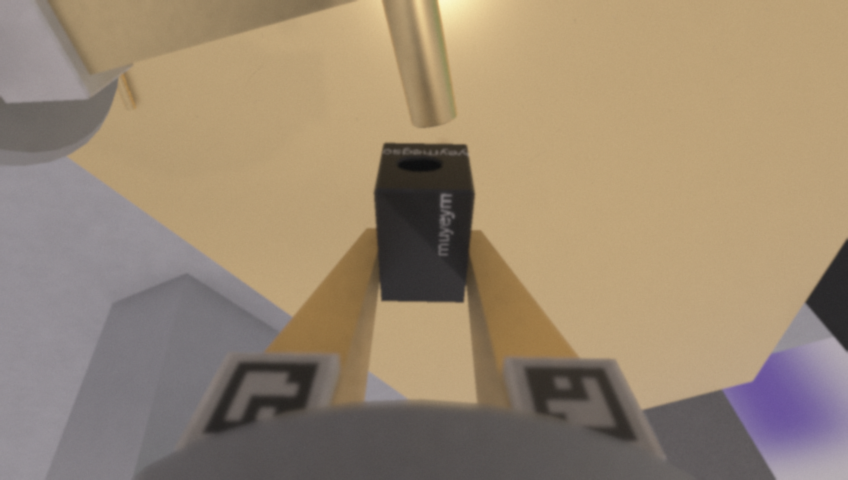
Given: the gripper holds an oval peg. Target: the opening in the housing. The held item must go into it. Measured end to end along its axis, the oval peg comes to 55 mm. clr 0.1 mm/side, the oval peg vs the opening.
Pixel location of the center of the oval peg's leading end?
[434, 120]

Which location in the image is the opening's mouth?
[419, 163]

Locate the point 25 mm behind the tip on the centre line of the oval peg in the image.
[411, 8]

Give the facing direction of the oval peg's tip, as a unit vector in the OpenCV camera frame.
[0.21, 0.75, 0.62]

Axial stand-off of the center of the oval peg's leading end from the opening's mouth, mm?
12.0 mm

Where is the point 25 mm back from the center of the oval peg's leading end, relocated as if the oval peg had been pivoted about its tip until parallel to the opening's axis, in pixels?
[438, 5]

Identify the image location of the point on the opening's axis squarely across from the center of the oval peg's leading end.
[420, 119]

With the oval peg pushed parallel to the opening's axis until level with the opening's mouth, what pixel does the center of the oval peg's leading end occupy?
[433, 164]

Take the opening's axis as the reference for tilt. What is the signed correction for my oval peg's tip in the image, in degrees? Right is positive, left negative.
-12.8°

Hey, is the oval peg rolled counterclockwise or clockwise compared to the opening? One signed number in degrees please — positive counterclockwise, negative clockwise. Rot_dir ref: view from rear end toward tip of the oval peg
1.9

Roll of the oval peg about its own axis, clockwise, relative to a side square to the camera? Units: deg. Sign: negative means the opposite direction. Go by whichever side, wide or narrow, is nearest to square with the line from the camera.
2.2
